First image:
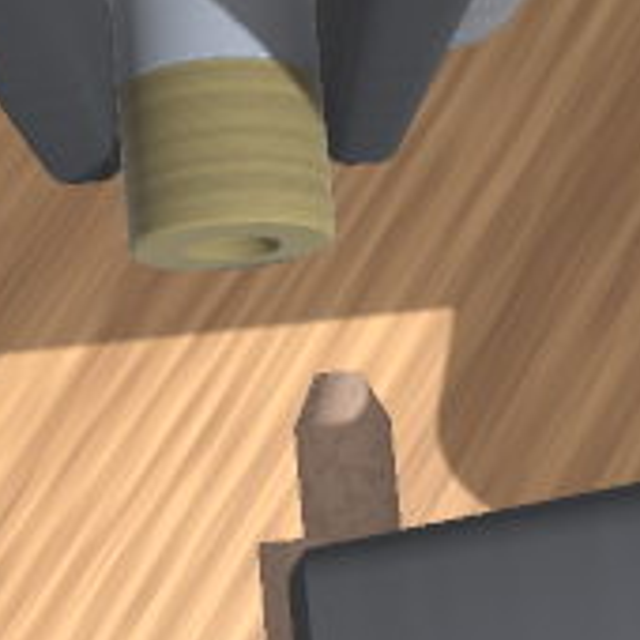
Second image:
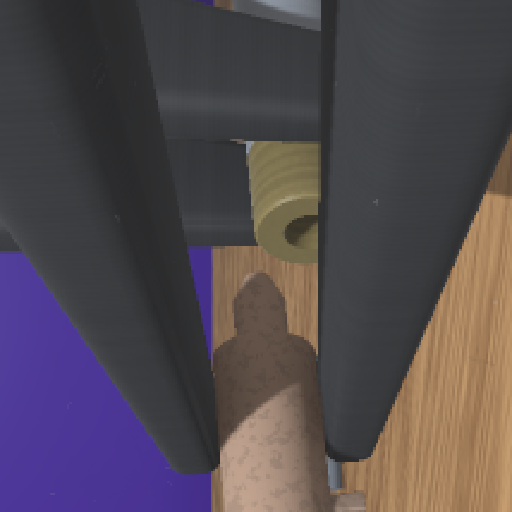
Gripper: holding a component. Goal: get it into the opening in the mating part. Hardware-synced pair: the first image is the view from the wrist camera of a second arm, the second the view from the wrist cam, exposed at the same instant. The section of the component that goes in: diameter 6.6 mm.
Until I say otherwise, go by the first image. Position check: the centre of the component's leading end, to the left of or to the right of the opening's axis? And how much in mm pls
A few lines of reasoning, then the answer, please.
Leading end at (337, 374), opening at (232, 248)
Gap along the axis ≈ 11.3 mm
Pushed straight in, it lands at (322, 212)
Its miss has a component of 92.7 px to the right
Scale that way ≈ 13.87 px/mm
Offset = 92.7 / 13.87 = 6.7 mm
Answer: 6.7 mm right
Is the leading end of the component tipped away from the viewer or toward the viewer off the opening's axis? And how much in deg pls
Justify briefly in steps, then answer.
If it were straight, the component would be seen about 82° from end-on
It's seen about 82° from end-on
Its rear end leans 82 - 82 = 0°
Answer: 0°
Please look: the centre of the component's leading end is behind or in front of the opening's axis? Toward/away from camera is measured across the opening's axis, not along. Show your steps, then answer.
The first image: leading end at (337, 374), opening at (232, 248)
The second image: leading end at (257, 278), opening at (310, 232)
Let g be the gap along the axis, d the offset away from the first image's camera, and s the offset to the right in the first image
s ≈ 6.7 mm
In the first image it looks 9.0 mm out along the axis: 0.97 g + 0.23 d - 0.01 s = 9.0
In the second image it looks -7.4 mm across the axis (right is positive): 0.99 d + 0.14 s = -7.4
Solving: g = 11.3 mm, d = -8.4 mm
Answer: In front
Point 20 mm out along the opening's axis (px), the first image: (255, 514)
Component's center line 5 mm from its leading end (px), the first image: (344, 447)
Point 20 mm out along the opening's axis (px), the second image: (324, 363)
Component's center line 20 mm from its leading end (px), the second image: (270, 425)
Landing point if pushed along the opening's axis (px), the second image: (250, 201)
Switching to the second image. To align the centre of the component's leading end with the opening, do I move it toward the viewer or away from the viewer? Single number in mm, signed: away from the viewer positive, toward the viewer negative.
7.5
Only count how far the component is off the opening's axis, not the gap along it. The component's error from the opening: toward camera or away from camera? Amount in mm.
Toward camera, 7.5 mm.
